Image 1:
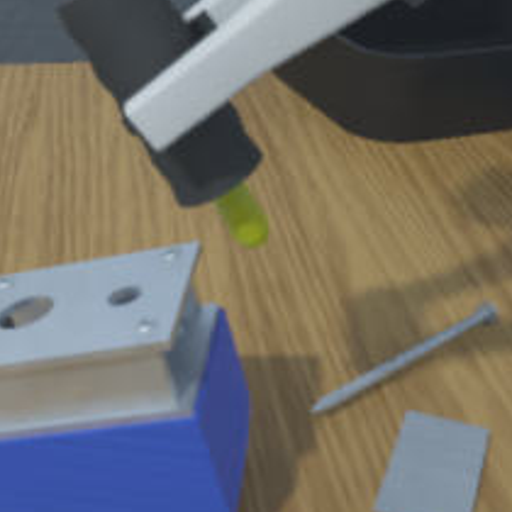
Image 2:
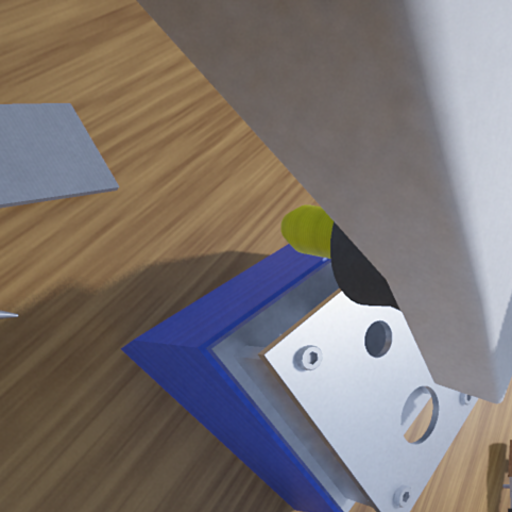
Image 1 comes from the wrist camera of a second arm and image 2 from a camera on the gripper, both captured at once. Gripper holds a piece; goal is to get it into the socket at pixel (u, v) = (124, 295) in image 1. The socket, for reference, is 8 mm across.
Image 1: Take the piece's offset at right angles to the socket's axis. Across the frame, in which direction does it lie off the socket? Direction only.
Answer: right

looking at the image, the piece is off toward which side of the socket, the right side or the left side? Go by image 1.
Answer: the right side

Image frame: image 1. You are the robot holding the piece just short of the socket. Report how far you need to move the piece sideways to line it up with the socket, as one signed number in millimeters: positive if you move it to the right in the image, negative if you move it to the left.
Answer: -30.0 mm

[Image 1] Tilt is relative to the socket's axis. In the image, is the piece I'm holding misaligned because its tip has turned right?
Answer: Yes
